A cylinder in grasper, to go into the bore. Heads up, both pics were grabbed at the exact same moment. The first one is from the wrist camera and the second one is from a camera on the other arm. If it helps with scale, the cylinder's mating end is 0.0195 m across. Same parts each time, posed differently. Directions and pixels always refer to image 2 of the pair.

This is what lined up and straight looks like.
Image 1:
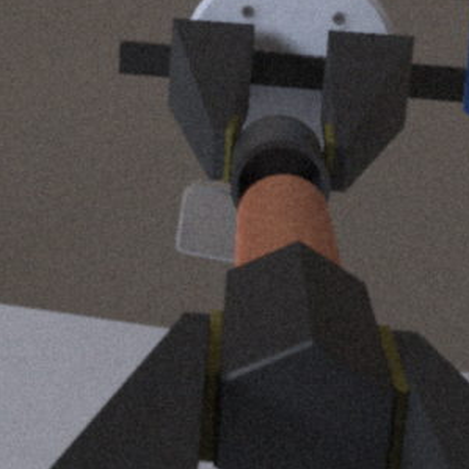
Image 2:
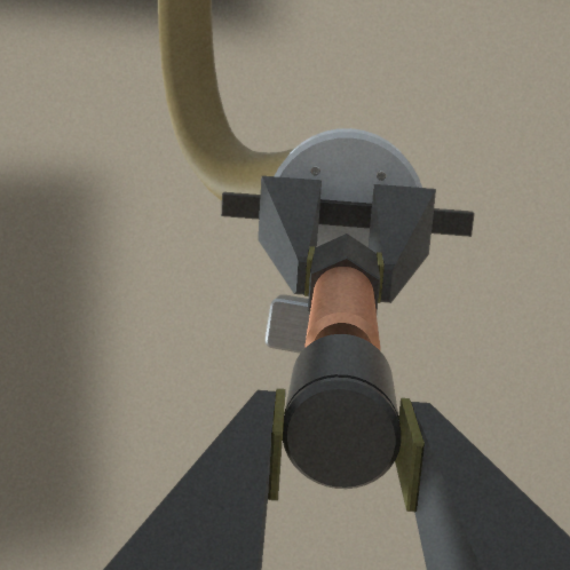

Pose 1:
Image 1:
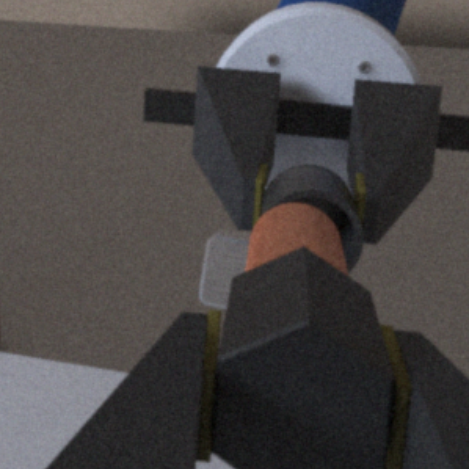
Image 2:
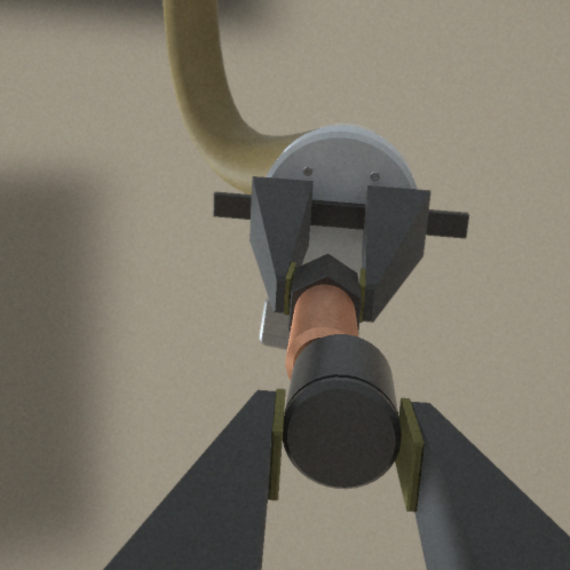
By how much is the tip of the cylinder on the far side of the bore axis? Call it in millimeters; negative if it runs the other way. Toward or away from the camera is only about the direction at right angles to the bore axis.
+2.5
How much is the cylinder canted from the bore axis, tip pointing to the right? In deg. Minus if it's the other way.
+1.5
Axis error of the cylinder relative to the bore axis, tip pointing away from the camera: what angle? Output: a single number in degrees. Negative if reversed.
-3.3
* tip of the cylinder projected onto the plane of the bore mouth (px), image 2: [321, 390]

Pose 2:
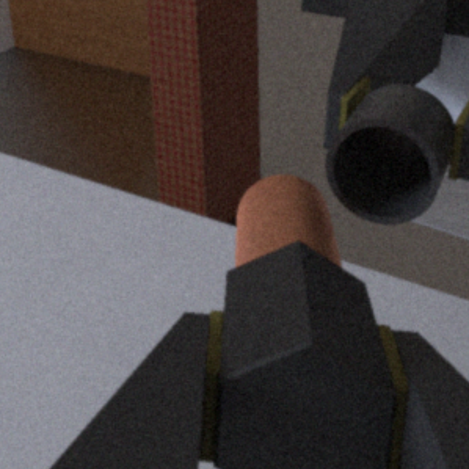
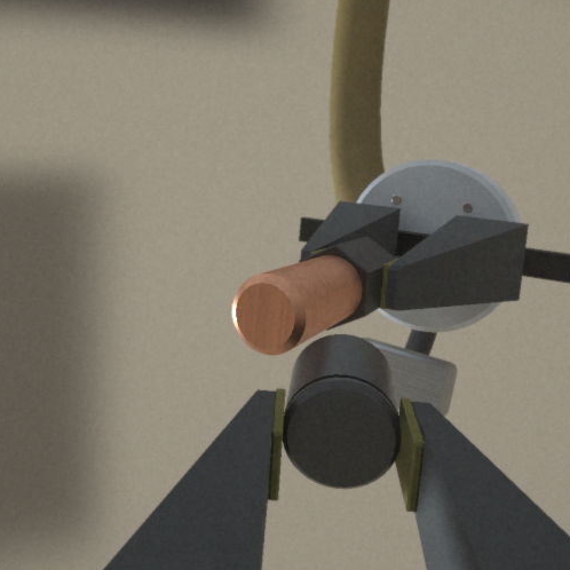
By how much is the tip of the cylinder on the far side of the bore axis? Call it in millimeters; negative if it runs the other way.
-11.3
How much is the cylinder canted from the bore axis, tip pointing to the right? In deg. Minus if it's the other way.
-20.5
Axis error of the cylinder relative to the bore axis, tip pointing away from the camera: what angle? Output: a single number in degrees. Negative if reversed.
-5.6
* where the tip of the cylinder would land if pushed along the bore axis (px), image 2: [262, 320]

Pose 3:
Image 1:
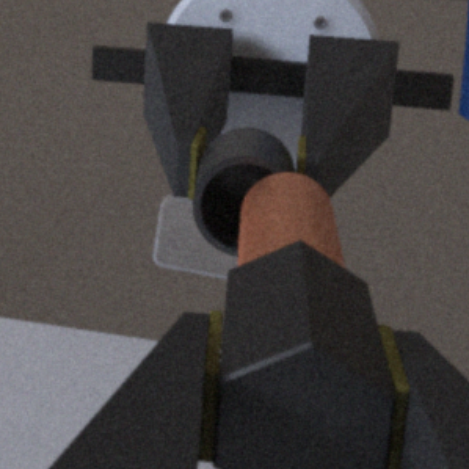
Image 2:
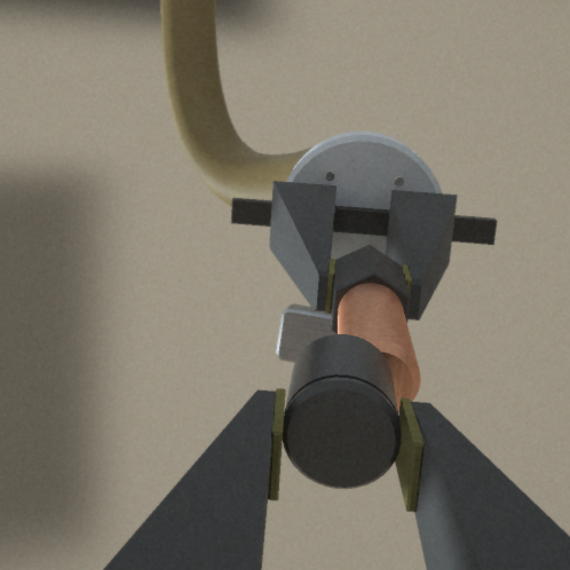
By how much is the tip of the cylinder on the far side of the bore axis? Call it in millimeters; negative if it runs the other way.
+1.5
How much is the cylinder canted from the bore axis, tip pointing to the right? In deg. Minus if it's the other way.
+0.6
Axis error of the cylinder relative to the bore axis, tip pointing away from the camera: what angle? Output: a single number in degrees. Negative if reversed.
+0.7
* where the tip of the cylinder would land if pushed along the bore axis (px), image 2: [379, 387]

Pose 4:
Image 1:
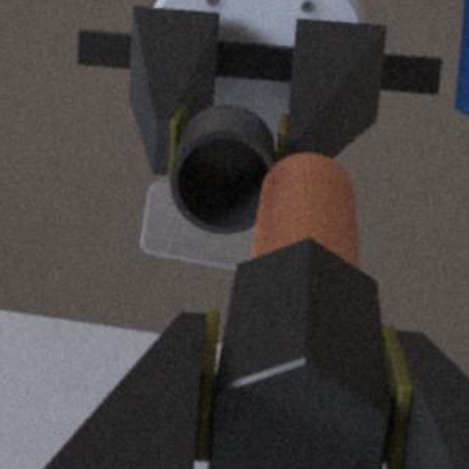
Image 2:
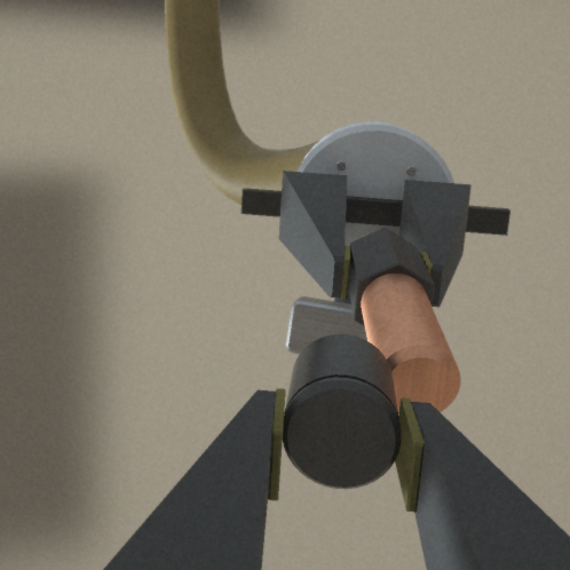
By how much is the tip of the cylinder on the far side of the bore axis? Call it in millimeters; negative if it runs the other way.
+3.3
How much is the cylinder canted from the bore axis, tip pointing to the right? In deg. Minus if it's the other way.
+3.1
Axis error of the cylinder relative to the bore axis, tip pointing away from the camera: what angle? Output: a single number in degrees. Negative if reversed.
+6.5
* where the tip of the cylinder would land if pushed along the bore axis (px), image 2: [420, 389]
